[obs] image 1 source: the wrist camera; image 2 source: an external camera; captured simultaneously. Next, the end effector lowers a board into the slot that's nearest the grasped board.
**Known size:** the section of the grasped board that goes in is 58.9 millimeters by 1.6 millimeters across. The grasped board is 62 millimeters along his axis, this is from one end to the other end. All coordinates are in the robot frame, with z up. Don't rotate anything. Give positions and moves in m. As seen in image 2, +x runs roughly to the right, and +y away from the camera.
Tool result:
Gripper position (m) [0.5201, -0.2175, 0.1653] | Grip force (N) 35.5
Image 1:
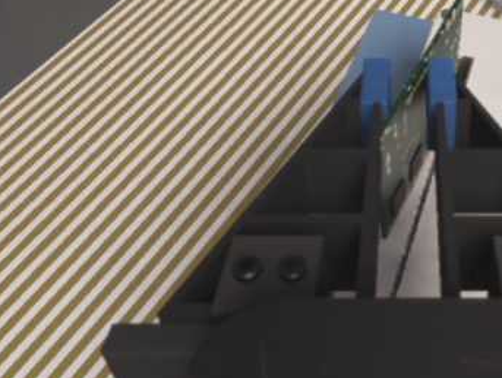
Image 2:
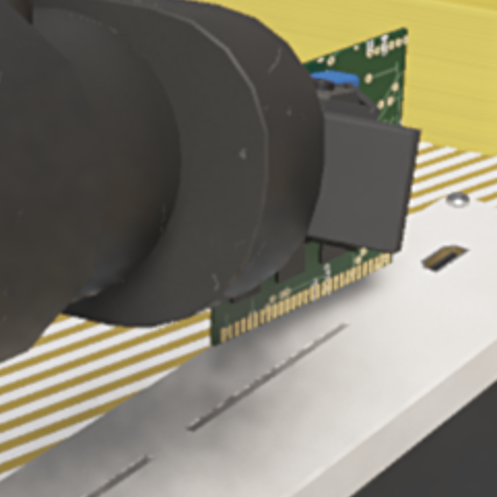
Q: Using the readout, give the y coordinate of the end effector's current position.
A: -0.2175 m
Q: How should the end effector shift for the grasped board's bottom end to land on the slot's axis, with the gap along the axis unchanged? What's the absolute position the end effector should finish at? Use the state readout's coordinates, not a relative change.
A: [0.5132, -0.2320, 0.1653]
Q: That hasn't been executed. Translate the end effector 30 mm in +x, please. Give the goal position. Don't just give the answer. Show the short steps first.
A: Now at [0.5201, -0.2175, 0.1653]
Move by [0.0300, 0.0000, 0.0000]
x: 0.5201 + 0.0300 = 0.5501
y: -0.2175 + 0.0000 = -0.2175
z: 0.1653 + 0.0000 = 0.1653
So: [0.5501, -0.2175, 0.1653]
